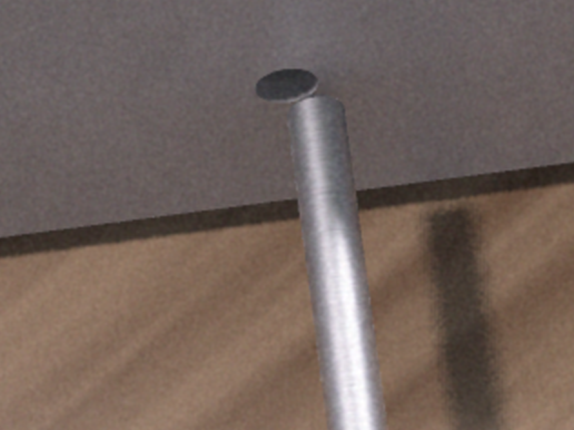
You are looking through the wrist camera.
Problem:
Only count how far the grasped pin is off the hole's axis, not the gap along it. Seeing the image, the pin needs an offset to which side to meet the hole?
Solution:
The left
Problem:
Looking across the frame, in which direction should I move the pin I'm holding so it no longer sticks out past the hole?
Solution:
To the left.
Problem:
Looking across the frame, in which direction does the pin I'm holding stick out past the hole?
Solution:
To the right.
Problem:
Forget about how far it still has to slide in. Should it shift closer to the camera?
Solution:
Yes
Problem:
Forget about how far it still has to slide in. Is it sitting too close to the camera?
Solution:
No
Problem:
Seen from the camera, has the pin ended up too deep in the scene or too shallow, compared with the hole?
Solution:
Too deep
